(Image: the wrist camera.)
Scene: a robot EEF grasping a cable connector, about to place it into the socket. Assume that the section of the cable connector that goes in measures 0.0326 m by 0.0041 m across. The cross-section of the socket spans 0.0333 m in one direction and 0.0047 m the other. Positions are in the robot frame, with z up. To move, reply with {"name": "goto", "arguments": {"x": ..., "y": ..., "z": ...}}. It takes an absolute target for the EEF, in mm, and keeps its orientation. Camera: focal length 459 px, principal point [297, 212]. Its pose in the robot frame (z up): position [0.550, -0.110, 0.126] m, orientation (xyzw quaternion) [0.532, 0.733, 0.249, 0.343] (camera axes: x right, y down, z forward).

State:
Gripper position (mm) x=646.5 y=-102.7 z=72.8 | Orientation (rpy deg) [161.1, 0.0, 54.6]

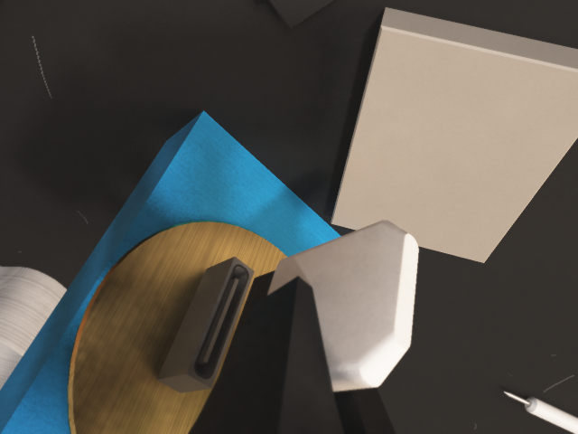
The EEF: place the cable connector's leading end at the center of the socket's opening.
{"name": "goto", "arguments": {"x": 652.0, "y": -108.7, "z": 68.2}}
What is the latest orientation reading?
[161.1, 0.0, 54.6]
